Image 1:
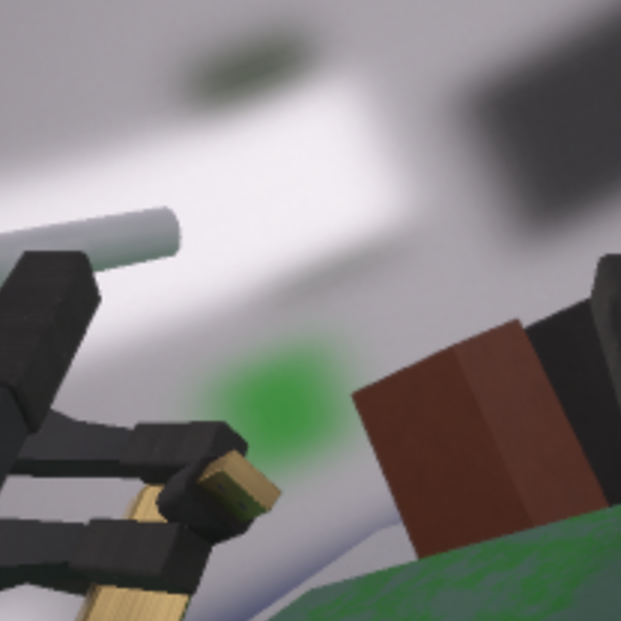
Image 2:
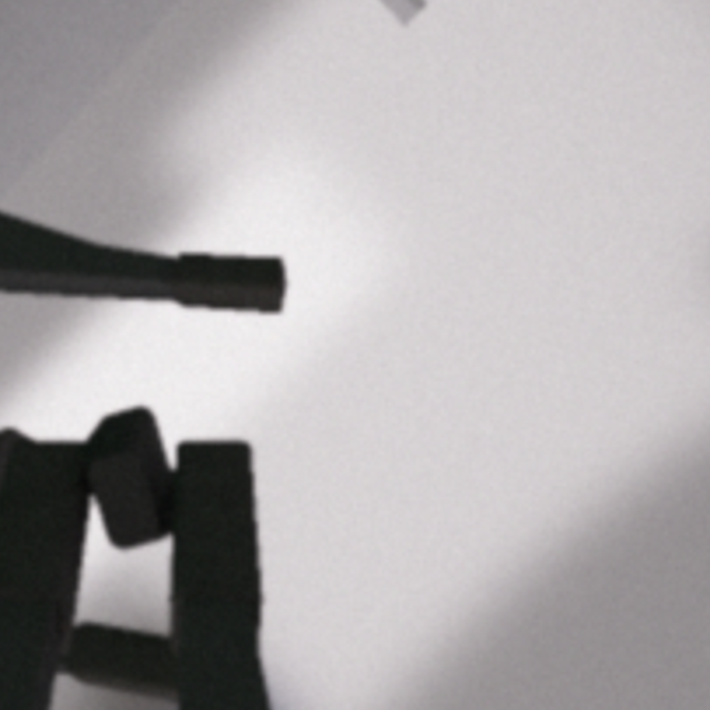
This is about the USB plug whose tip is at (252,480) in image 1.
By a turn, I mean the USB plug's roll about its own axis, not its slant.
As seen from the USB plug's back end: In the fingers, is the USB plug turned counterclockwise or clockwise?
counterclockwise

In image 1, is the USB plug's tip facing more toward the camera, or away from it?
toward

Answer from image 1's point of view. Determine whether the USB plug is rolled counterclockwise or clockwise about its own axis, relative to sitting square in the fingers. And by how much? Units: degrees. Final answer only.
clockwise, 16 deg

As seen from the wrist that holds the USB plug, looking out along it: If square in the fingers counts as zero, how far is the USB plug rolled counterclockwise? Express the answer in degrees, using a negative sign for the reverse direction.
+16
